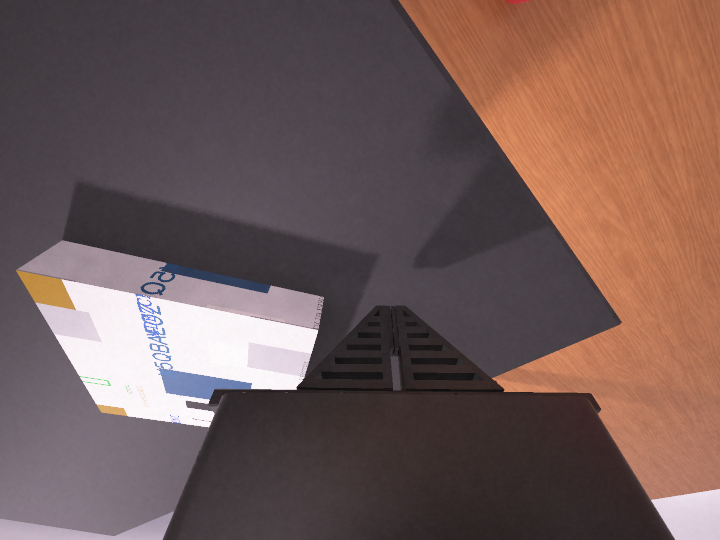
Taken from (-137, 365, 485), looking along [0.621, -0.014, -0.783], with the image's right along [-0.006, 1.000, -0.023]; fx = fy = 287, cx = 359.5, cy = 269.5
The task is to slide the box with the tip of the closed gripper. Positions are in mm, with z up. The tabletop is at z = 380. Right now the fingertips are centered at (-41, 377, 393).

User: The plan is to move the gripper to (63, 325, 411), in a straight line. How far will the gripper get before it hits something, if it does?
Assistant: All the way
